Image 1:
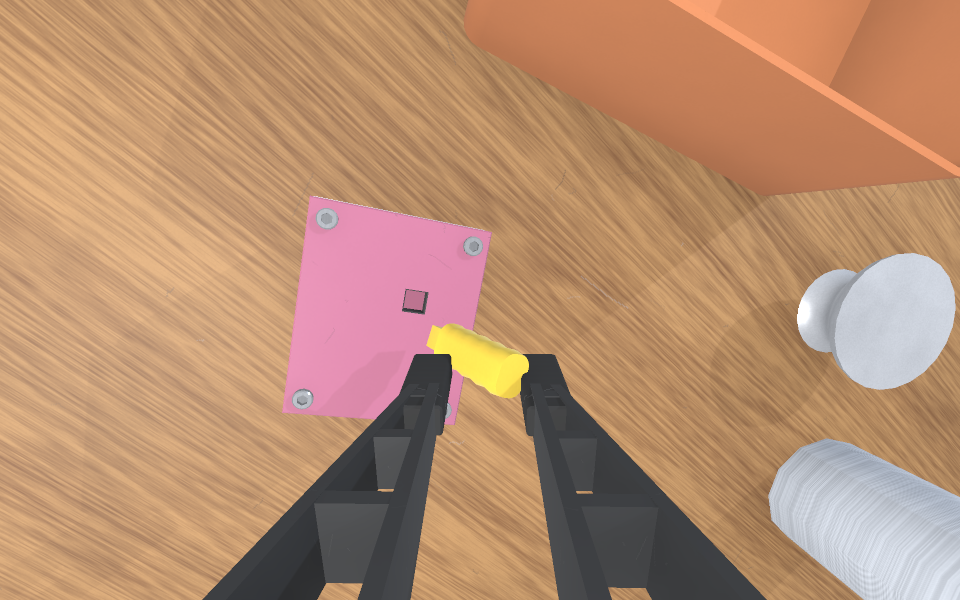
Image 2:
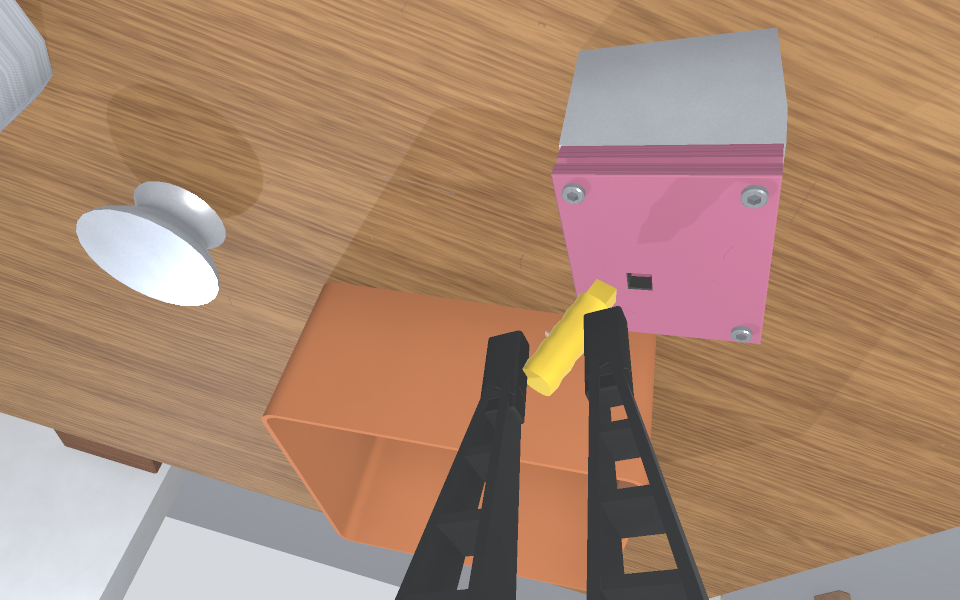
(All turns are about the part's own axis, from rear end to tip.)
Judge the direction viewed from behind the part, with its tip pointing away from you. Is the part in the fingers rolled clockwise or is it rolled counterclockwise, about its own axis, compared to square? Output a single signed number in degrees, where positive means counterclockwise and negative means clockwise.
-21.6
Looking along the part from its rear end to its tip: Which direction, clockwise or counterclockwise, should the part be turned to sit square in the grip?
Counterclockwise
